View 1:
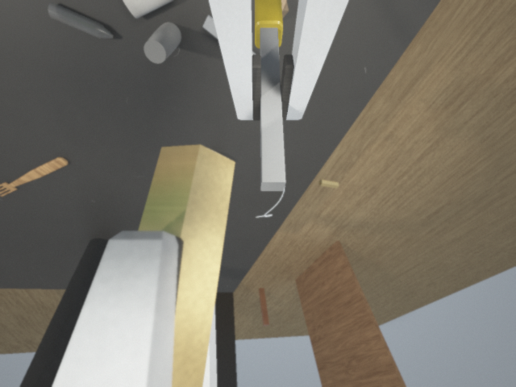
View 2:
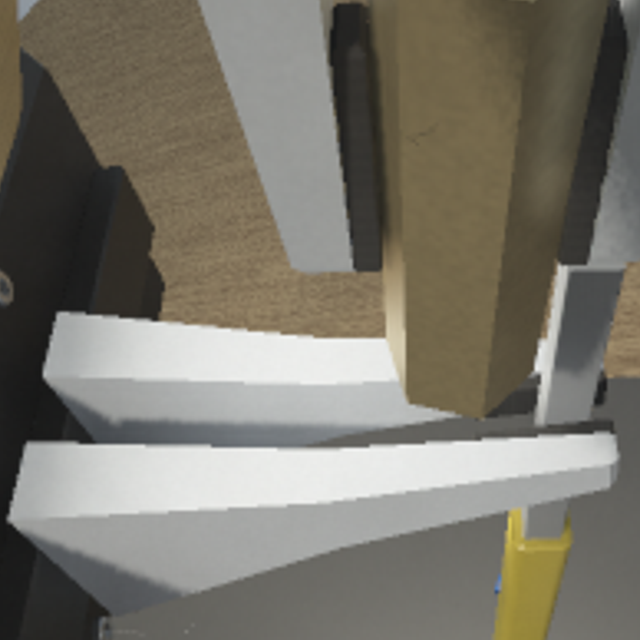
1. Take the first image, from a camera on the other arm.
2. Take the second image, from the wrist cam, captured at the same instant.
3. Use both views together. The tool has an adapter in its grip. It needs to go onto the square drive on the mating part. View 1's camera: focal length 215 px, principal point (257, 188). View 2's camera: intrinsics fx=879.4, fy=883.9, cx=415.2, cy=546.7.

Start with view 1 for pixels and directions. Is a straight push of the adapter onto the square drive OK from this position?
No. Tilt the adapter's tail end 5° right, pivoting on its leading end. Roll it 15° clockwise, as seen from its tail end. Move the adapter 16.9 mm right and 14.3 mm away from the camera. Then slide it straight on.
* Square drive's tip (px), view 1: (272, 186)
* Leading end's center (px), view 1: (199, 162)
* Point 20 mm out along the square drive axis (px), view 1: (274, 265)
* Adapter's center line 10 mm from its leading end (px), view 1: (189, 210)
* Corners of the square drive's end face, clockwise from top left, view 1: (261, 182), (286, 182), (283, 190), (260, 190)
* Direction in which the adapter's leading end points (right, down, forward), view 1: [0.09, -0.94, 0.34]
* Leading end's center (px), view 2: (459, 358)
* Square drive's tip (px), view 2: (594, 249)
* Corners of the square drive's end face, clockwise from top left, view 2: (562, 230), (619, 228), (626, 269), (568, 271)
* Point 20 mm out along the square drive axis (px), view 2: (627, 77)
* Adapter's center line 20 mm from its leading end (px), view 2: (469, 210)
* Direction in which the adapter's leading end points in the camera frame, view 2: [0.00, 0.40, 0.92]
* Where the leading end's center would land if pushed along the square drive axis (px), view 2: (459, 364)
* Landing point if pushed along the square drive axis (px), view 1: (200, 158)
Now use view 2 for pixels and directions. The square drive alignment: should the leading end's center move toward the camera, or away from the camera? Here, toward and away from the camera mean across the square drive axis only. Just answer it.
Away
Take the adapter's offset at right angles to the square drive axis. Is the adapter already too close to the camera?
Yes
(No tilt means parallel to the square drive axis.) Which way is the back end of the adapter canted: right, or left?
It's canted right.
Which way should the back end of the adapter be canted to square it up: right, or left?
It should be canted left.
